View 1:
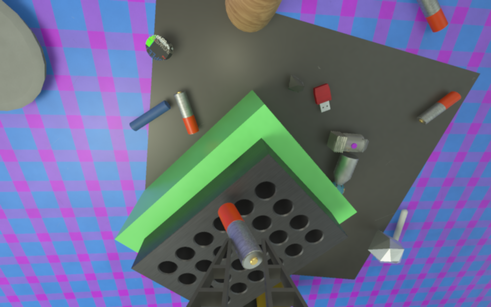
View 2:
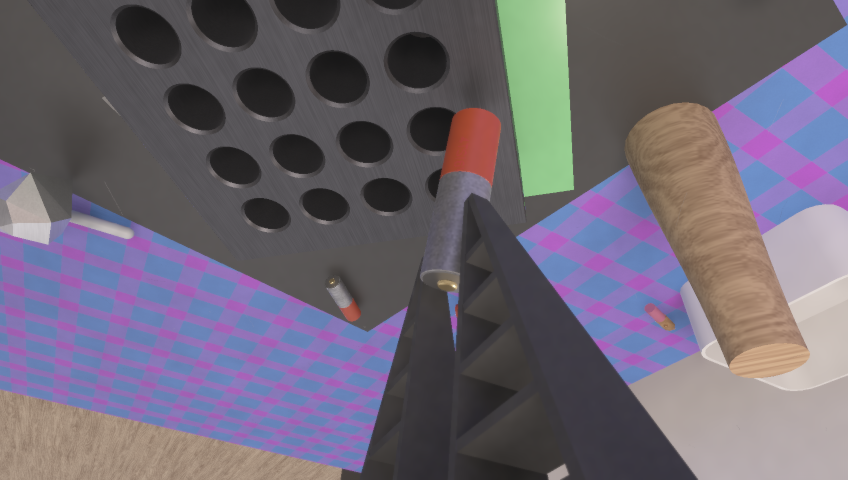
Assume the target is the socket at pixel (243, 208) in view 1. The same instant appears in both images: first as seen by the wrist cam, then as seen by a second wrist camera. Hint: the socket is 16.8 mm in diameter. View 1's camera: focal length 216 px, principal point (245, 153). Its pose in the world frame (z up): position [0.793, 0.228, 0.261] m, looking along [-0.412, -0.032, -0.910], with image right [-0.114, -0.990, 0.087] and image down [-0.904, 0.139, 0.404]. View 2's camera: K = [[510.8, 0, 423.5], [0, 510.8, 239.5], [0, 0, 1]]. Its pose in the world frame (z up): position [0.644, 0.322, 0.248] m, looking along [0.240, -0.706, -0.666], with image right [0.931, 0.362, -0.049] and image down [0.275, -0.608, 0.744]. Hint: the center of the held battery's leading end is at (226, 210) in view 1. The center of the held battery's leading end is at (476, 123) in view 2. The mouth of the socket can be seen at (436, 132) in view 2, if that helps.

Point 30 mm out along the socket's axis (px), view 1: (247, 235)
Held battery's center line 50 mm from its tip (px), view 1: (253, 260)
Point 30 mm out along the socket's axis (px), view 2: (432, 197)
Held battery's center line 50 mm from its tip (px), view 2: (447, 282)
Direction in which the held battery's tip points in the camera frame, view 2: [0.19, -0.89, 0.42]
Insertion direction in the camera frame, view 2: [0.05, -0.74, 0.67]
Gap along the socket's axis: 9 mm
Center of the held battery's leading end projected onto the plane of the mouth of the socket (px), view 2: (476, 106)
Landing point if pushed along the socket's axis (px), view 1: (226, 203)

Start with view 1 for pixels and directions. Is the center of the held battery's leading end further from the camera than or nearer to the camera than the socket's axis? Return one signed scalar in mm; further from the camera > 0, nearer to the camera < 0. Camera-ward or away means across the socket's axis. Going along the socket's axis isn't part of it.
-6

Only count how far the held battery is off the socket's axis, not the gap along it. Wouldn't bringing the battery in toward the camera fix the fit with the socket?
No

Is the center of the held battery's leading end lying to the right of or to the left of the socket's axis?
Left

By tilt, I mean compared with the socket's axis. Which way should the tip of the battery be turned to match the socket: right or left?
Right
